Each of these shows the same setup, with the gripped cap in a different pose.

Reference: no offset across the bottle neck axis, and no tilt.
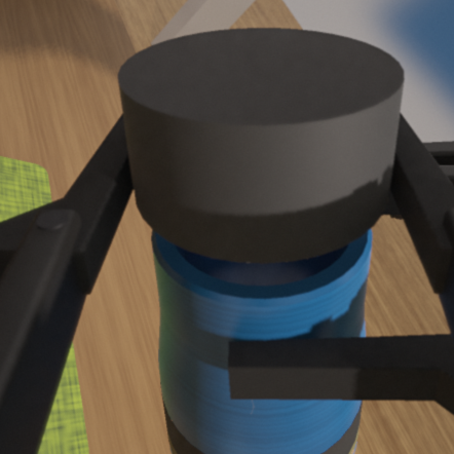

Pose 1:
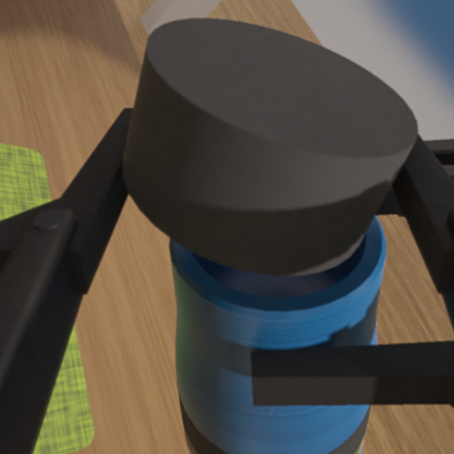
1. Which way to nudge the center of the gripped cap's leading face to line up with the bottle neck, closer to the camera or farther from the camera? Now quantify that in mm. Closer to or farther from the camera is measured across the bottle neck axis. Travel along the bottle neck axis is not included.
Closer, 0.1 mm
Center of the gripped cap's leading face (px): [247, 181]

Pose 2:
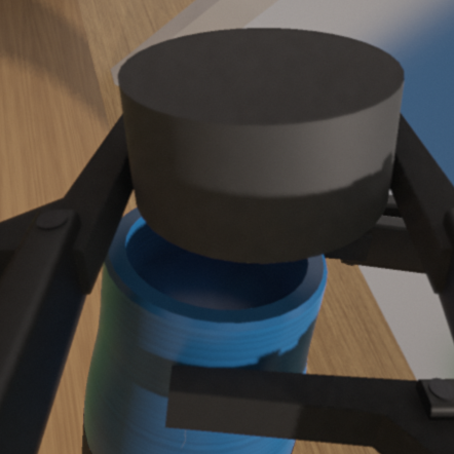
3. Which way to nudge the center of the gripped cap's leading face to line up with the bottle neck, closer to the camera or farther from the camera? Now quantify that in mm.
Closer, 2.9 mm
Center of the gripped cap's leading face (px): [261, 179]

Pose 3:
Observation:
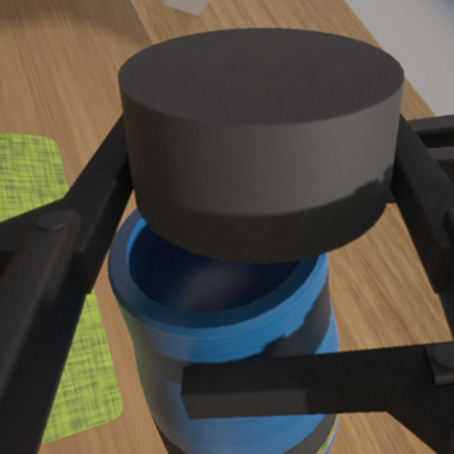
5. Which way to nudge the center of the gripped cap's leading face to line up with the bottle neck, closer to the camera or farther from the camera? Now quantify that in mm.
Closer, 2.2 mm
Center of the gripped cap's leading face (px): [261, 179]
